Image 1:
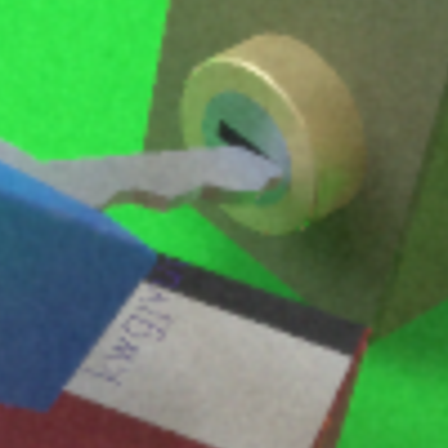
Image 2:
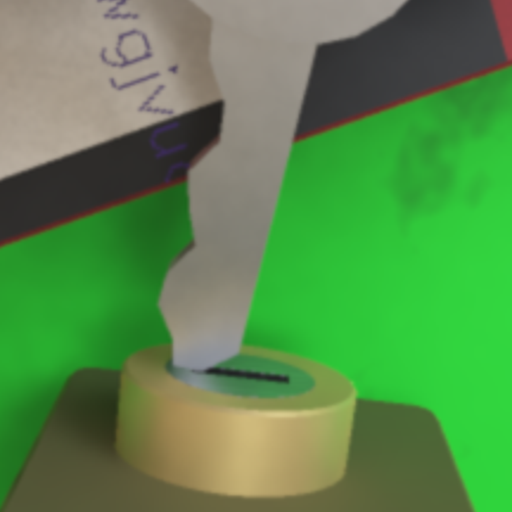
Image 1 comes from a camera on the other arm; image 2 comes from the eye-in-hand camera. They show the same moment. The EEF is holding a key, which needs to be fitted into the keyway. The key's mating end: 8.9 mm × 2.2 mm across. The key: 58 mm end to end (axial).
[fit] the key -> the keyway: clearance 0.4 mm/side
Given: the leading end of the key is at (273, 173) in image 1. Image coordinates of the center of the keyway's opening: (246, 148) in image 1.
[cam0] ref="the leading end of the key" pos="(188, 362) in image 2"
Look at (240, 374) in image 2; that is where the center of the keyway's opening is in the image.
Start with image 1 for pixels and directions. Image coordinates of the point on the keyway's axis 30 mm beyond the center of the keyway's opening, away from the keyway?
(56, 247)
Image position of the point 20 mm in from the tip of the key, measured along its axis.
(151, 185)
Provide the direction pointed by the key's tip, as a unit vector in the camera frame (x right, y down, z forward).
[0.76, -0.10, 0.64]
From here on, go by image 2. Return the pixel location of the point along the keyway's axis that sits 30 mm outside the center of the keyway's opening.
(277, 60)
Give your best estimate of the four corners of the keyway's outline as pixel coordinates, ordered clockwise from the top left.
(192, 364), (288, 376), (289, 384), (191, 372)
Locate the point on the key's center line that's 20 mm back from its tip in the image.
(229, 181)
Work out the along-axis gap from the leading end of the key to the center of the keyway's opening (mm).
1
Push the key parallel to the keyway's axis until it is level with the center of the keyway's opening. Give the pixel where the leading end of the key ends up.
(187, 368)
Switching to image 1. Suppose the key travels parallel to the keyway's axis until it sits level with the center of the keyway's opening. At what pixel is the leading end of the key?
(277, 171)
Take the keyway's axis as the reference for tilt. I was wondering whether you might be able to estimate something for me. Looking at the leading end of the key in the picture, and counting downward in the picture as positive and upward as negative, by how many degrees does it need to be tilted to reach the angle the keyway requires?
-16°
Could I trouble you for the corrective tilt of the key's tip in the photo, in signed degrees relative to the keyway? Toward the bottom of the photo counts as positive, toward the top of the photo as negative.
-16°
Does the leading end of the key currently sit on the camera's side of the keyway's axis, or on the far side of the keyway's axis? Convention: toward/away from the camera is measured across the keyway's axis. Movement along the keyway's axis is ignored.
Camera's side
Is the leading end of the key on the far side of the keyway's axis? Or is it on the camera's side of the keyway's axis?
Camera's side
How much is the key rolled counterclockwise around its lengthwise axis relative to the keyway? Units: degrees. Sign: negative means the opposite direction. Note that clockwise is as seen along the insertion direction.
-1
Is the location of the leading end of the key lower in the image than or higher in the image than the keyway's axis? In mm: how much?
4 mm lower
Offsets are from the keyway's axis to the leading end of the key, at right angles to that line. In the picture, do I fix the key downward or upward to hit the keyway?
Fix it upward in the picture.
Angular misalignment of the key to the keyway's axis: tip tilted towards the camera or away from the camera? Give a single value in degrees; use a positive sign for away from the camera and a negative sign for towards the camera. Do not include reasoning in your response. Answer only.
+12
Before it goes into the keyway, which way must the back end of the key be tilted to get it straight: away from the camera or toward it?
The back end must be tilted 12° away from the camera.
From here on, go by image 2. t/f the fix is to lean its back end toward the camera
false
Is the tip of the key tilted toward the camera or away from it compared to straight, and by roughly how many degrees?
Away from the camera, 19°
